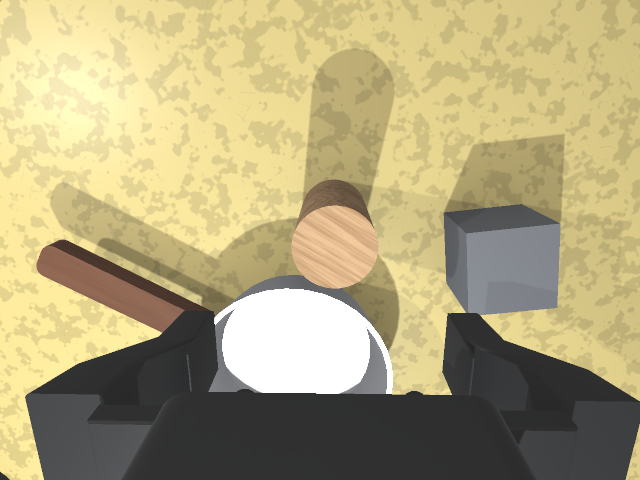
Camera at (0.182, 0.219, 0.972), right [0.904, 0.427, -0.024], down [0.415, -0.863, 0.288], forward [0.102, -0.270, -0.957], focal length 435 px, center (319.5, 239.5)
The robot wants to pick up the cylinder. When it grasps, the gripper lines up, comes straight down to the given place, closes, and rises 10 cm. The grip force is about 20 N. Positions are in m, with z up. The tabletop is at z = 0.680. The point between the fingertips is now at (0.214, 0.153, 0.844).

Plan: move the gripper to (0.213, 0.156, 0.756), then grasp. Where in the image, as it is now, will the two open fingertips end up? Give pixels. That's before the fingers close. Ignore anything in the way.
(260, 249) and (404, 250)

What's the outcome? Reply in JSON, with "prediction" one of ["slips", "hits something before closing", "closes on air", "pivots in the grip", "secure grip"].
{"prediction": "secure grip"}

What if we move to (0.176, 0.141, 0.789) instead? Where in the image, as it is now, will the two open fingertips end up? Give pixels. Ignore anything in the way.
(159, 266) and (325, 267)

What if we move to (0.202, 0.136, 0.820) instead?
(189, 331) and (380, 333)
